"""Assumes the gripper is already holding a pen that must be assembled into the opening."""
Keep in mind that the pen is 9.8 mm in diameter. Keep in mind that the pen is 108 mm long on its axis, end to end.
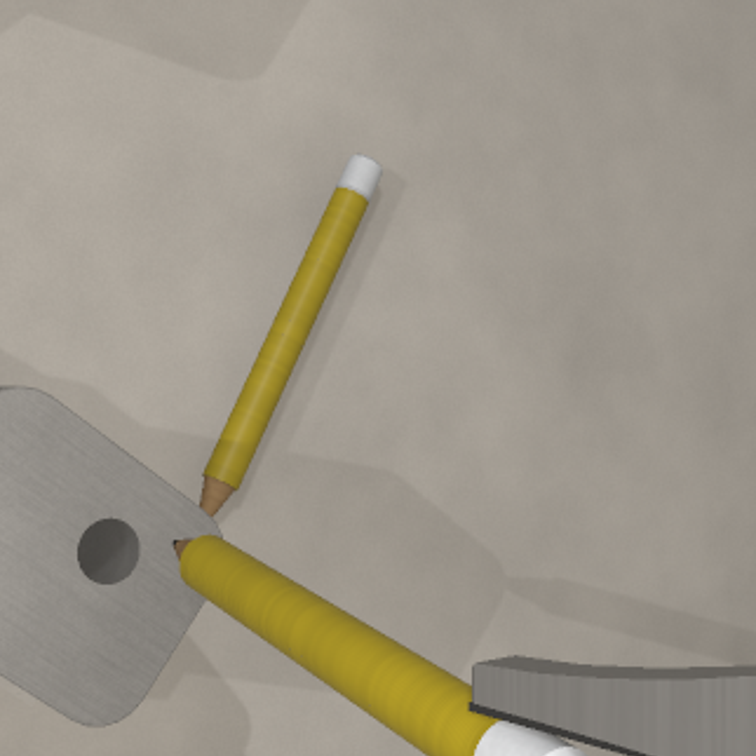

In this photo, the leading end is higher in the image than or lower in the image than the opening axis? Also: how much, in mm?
Higher, 4.8 mm

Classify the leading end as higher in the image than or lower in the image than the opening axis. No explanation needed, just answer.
Higher

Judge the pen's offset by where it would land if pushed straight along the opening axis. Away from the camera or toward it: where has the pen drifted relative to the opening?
Away from it

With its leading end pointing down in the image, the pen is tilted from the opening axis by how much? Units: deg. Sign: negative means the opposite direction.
-8

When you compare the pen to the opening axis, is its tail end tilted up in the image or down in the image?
Down
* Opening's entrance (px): (109, 551)
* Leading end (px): (174, 542)
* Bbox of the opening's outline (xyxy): [77, 518, 140, 584]
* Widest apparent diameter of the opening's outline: 67 px
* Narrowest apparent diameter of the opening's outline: 62 px
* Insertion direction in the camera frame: [-0.47, 0.00, 0.88]
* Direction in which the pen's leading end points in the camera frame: [-0.45, -0.14, 0.88]
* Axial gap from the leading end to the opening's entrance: 3.4 mm
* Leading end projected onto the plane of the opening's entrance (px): (167, 540)
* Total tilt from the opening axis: 8°
